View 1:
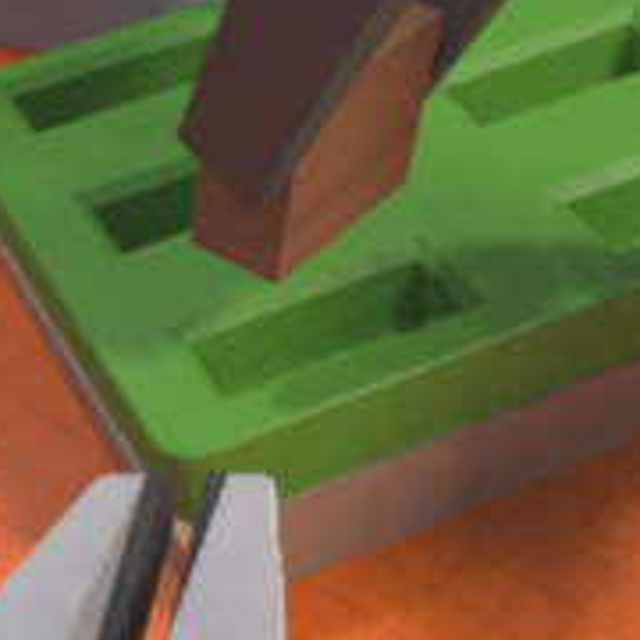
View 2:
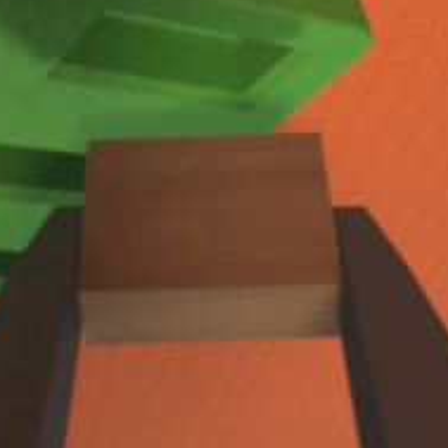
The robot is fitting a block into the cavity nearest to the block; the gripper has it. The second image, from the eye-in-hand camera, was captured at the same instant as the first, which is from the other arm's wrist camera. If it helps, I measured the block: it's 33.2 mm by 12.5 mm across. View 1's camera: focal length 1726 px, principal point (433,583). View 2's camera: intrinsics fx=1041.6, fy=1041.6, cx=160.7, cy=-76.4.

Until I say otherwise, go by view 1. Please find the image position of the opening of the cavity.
(324,316)
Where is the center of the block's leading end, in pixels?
(303,211)
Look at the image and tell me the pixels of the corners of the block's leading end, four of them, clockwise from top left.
(189,243), (327,145), (406,182), (275,285)
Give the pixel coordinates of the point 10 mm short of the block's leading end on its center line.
(314,142)
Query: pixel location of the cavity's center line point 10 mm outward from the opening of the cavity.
(315,254)
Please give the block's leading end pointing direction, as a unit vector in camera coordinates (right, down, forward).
[-0.20, 0.71, 0.67]
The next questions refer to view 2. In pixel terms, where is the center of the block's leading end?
(204,163)
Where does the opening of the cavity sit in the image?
(183,65)
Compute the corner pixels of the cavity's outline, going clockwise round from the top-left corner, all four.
(109,19), (299,56), (245,104), (60,73)
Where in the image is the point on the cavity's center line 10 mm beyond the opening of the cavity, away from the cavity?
(196,122)
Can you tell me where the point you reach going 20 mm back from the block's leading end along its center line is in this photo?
(210,286)
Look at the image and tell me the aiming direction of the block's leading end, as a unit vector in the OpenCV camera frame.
[0.00, -0.62, 0.78]
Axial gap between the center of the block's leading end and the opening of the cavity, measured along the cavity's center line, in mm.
16.4 mm
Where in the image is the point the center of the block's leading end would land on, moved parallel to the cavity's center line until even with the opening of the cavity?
(182,68)
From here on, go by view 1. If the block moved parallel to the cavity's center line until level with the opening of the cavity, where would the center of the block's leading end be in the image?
(319,314)
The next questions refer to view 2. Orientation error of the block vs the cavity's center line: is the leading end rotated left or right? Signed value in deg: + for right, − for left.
+8
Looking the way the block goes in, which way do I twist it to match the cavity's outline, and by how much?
Clockwise, 34°
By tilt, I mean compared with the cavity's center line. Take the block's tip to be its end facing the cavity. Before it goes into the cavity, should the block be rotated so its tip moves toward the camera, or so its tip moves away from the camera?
It should be rotated so its tip moves toward the camera.
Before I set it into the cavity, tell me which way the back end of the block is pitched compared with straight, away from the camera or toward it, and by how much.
Toward the camera by 14°
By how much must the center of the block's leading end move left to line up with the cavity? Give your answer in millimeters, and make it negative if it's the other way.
-0.3
